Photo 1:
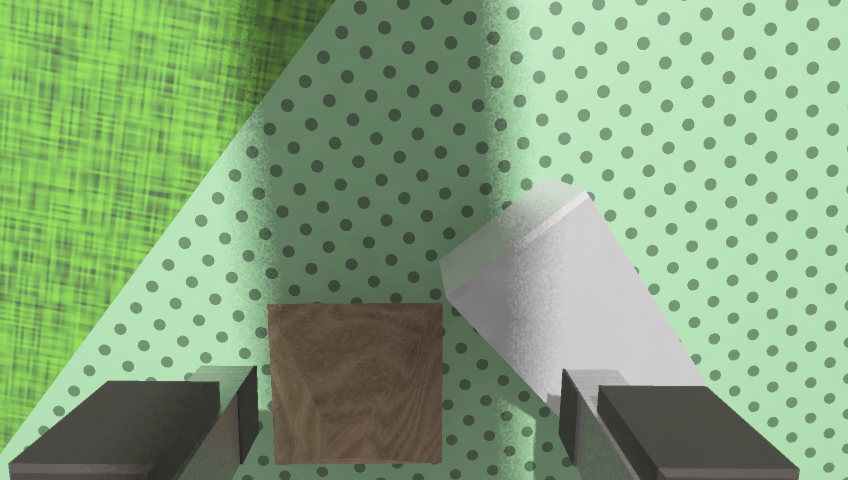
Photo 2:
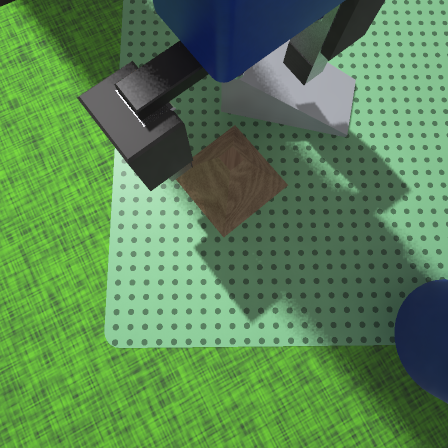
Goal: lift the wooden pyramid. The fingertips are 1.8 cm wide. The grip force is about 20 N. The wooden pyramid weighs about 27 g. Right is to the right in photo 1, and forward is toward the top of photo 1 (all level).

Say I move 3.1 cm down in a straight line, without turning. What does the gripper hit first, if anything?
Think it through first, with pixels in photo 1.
Path of the gripper's tip: (409, 400) to (410, 354)
Height above the table: 4.3 cm to 1.2 cm
After 1.6 cm, a finger hits the plastic wedge at (549, 346).
Answer: The plastic wedge
